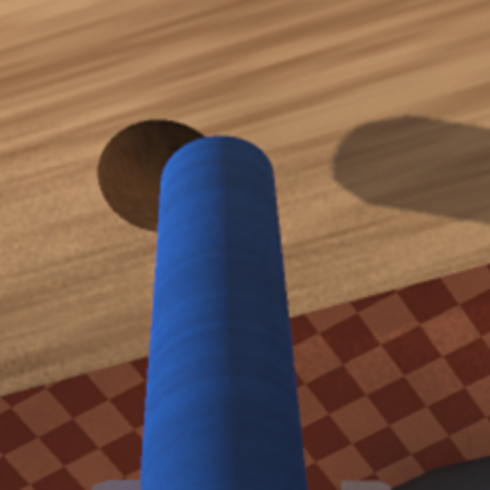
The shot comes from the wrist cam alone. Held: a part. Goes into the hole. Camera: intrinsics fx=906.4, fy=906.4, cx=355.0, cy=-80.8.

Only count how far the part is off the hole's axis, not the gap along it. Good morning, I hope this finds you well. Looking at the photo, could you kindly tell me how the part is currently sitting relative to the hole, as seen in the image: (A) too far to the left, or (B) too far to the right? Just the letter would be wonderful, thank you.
B
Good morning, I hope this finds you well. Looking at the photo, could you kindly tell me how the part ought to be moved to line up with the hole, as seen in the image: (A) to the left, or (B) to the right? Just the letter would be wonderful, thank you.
A
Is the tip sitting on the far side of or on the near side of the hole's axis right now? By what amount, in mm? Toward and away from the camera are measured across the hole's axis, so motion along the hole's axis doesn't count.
Near side, 9 mm
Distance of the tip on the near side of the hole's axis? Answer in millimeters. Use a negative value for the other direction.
9
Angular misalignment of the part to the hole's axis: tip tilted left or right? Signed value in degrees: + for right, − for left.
-10
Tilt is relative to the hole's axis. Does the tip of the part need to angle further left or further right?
Further right
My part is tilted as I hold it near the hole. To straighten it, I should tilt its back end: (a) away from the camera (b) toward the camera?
b
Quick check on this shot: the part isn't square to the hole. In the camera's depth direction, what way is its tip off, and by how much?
Toward the camera, 4°
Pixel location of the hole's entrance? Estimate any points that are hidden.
(162, 177)
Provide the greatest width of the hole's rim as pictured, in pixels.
129 px
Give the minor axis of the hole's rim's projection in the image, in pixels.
112 px
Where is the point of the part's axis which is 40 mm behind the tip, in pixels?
(223, 444)
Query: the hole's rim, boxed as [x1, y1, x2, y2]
[97, 119, 226, 232]
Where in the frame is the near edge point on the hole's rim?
(178, 122)
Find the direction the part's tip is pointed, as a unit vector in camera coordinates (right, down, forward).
[-0.15, -0.39, 0.91]
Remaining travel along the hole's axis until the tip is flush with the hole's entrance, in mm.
9 mm
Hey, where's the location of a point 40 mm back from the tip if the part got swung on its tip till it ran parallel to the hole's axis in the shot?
(158, 411)
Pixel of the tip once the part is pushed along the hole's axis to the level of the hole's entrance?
(226, 138)
